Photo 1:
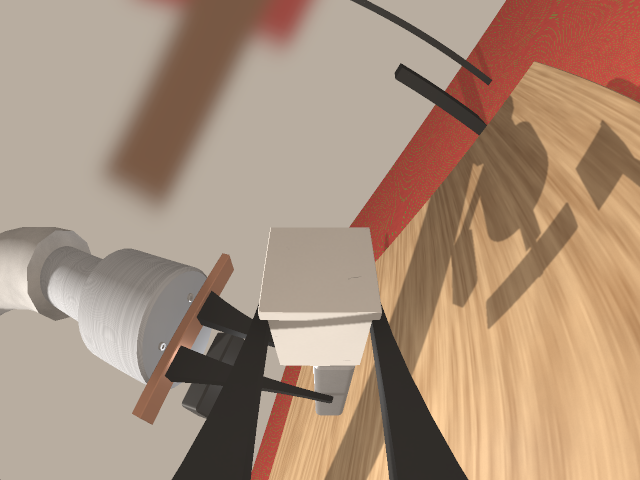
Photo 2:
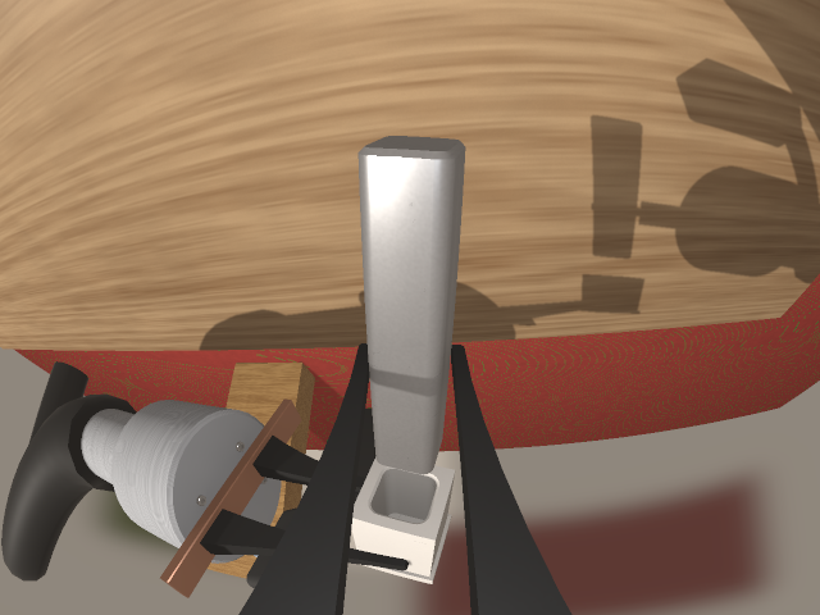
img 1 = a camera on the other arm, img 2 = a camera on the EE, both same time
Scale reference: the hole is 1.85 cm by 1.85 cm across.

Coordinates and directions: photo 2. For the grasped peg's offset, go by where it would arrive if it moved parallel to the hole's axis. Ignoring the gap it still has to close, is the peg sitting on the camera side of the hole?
No

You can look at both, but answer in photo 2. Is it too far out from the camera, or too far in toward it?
Too far out from the camera, 5.8 mm.

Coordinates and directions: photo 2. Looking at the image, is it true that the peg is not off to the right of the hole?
No

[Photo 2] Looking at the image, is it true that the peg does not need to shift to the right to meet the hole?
Yes

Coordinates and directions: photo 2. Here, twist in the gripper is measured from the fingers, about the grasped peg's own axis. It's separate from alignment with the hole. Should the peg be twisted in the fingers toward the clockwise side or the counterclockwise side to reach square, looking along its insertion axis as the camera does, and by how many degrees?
the counterclockwise side, 15 degrees

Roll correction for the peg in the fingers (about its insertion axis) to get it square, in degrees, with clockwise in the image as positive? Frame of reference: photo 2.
-15°
